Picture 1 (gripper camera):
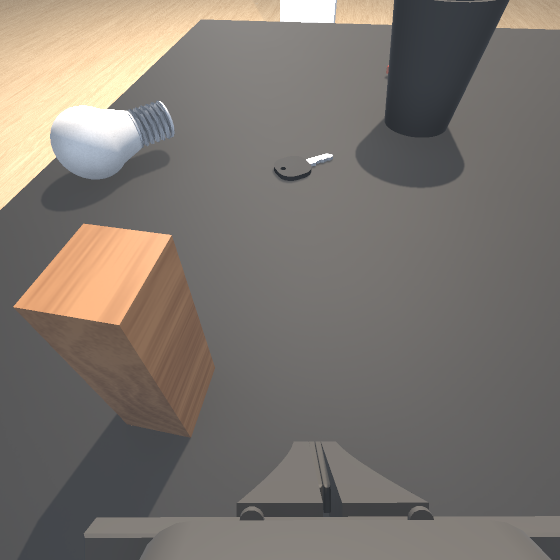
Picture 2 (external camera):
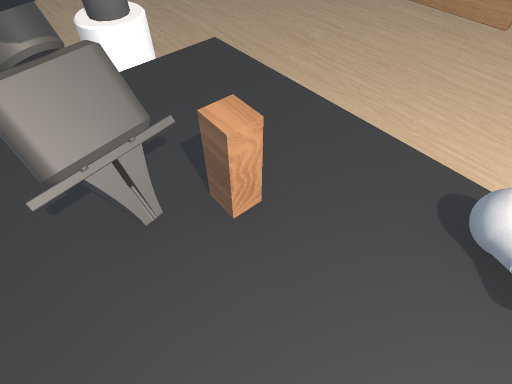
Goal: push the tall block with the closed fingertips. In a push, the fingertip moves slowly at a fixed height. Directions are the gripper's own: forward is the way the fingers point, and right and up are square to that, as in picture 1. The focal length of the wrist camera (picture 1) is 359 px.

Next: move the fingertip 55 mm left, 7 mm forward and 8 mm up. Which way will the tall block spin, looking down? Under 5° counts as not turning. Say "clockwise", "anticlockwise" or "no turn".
clockwise

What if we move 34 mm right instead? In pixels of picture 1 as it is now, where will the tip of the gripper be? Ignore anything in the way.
[413, 451]

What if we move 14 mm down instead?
[315, 492]

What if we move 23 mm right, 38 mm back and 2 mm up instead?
[427, 519]

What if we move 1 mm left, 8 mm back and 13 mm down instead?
[315, 505]
